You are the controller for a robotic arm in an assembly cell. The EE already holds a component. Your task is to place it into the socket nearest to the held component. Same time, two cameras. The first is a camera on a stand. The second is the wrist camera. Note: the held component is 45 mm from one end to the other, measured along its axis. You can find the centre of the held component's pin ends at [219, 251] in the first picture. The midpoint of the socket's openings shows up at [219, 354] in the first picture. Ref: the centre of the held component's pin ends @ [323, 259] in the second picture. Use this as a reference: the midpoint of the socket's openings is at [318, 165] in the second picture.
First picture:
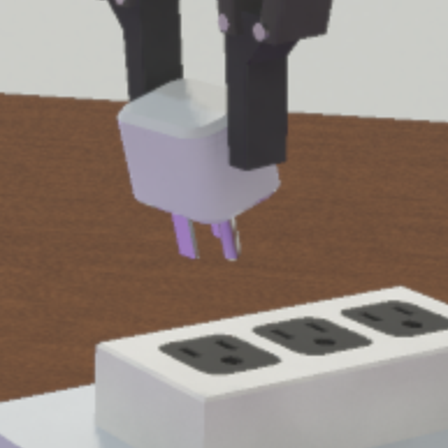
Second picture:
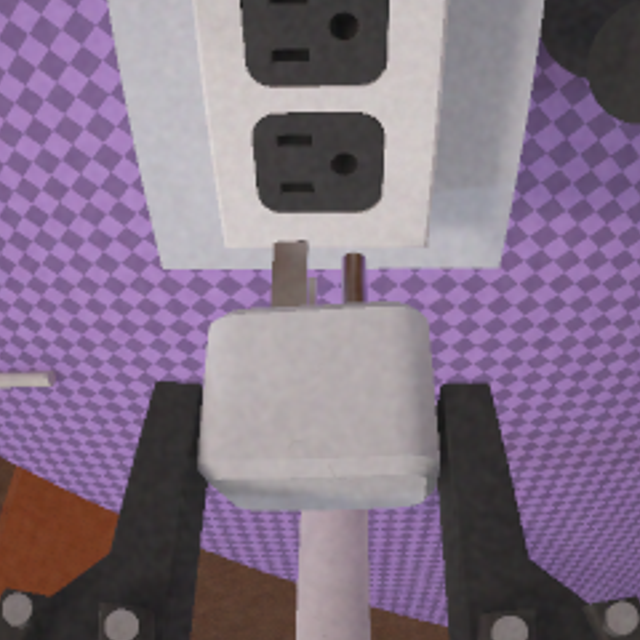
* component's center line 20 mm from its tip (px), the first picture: [205, 186]
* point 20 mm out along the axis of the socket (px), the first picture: [221, 284]
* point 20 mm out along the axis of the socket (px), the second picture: [315, 217]
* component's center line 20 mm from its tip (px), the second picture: [322, 354]
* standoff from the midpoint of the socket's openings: 30.3 mm
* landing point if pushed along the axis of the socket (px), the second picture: [326, 173]
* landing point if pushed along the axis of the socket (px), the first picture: [216, 357]
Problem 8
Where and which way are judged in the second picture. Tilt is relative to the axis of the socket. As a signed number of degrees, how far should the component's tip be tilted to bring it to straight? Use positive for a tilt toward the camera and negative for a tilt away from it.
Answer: -16°
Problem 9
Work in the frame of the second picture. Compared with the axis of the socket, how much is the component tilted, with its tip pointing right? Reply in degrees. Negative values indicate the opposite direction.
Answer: -2
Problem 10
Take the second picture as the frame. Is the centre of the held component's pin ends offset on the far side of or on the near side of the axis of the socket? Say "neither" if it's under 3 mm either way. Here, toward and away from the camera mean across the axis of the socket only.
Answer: neither
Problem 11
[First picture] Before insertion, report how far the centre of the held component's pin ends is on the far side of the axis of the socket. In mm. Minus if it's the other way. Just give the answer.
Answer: -2.8
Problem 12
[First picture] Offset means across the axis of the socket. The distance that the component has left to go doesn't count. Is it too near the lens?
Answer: Yes
